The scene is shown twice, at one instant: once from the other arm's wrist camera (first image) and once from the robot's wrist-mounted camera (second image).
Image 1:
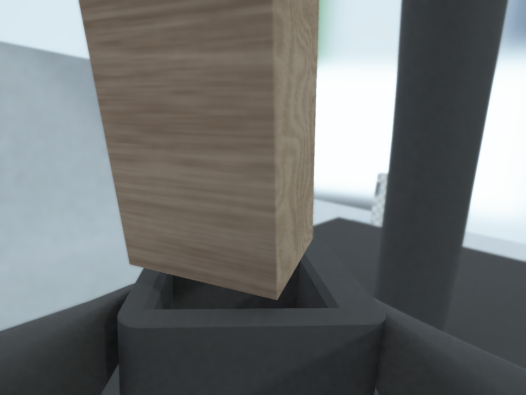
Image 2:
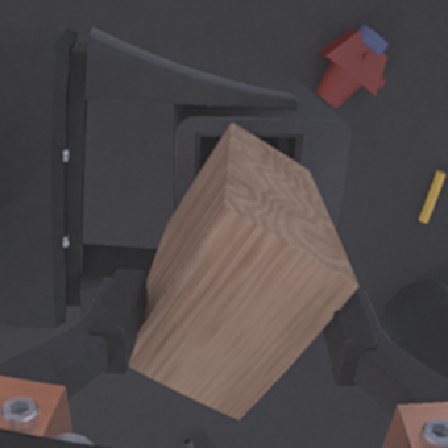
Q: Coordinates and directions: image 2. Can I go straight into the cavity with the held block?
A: No. Swing the held block's rear end 6° to the right and 8° away from the viewer, pivoting on its tip. Roll it 29° anticlockwise, as seen from its rear end. Move the held block 3.1 mm to the right and 6.5 mm away from the viewer. Then push it straight in.

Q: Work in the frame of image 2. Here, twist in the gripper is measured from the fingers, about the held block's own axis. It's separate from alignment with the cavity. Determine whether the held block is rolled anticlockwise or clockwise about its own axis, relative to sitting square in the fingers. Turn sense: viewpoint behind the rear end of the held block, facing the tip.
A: clockwise
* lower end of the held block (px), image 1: (226, 251)
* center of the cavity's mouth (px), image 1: (241, 275)
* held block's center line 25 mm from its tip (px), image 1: (220, 168)
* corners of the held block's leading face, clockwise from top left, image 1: (129, 264), (194, 220), (312, 239), (277, 300)
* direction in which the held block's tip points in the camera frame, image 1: [0.03, 0.94, 0.34]
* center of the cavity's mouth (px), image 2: (246, 197)
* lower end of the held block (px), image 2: (236, 197)
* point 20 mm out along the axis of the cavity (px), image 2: (254, 223)
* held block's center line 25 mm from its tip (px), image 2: (236, 224)
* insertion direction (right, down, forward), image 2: [-0.06, -0.43, 0.90]
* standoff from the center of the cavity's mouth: 10.0 mm
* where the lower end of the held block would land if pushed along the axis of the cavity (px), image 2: (233, 185)
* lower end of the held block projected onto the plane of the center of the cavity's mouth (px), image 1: (225, 282)

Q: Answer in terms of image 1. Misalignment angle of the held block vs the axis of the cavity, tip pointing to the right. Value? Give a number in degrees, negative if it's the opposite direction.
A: 6
